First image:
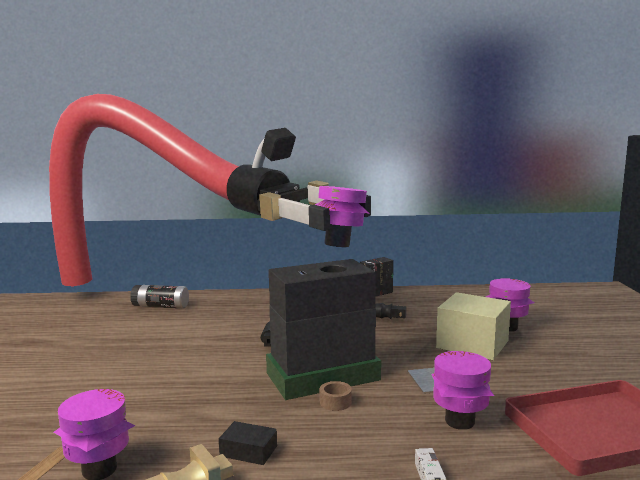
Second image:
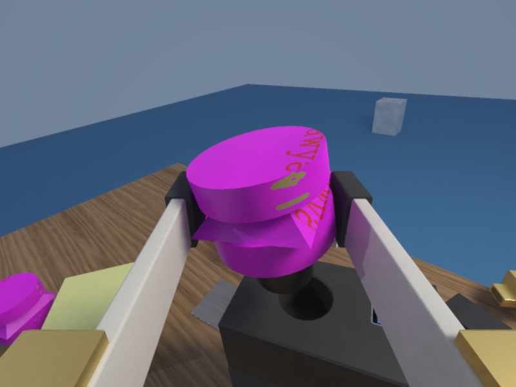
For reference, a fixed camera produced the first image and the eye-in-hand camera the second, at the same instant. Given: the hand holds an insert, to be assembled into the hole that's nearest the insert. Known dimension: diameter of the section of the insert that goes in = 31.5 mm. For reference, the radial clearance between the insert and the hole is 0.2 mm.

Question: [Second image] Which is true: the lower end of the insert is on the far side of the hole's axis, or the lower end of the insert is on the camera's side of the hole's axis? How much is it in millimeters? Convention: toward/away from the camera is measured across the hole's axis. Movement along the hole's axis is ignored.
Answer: Camera's side, 6.2 mm
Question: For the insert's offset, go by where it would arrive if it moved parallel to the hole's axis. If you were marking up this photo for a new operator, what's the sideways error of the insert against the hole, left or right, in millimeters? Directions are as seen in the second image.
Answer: Left, 10.7 mm
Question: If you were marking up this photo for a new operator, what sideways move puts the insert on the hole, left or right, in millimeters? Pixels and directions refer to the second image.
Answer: Right, 10.7 mm
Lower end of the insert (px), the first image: [336, 245]
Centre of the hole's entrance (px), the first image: [333, 268]
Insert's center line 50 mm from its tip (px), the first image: [341, 204]
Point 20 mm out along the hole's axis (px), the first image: [333, 252]
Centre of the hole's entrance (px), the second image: [304, 295]
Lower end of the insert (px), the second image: [285, 270]
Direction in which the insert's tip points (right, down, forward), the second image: [0.24, 0.84, 0.48]
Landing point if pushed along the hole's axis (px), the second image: [286, 303]
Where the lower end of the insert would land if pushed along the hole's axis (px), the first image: [337, 266]
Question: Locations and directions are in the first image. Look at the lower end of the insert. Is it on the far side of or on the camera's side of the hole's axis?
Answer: Far side
